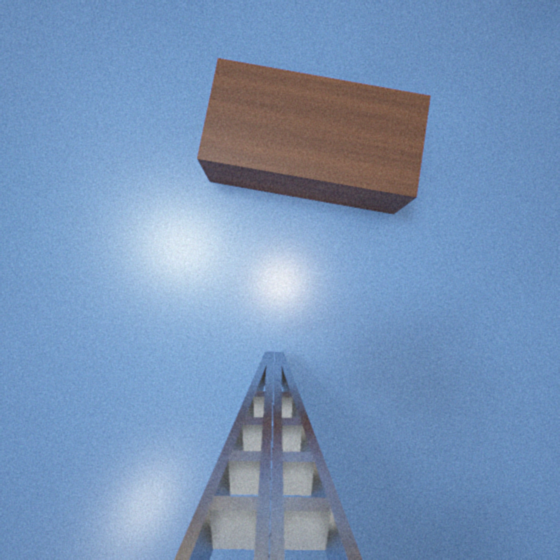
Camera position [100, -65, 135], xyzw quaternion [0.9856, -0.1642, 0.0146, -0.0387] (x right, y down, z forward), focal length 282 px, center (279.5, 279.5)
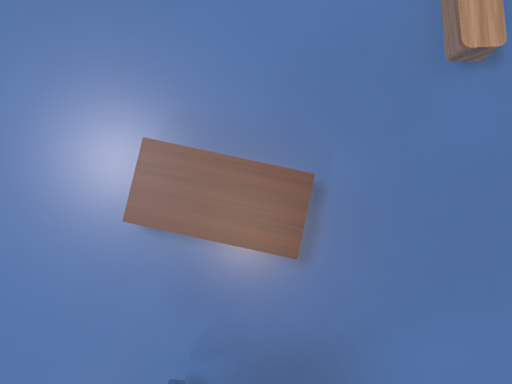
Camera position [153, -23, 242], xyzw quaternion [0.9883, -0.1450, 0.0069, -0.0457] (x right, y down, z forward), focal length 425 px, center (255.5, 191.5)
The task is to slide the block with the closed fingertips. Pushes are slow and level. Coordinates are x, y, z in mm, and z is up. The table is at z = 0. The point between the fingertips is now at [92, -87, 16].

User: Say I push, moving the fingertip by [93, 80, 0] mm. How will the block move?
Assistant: It slides, and turns counterclockwise by about 40° (seen from above).
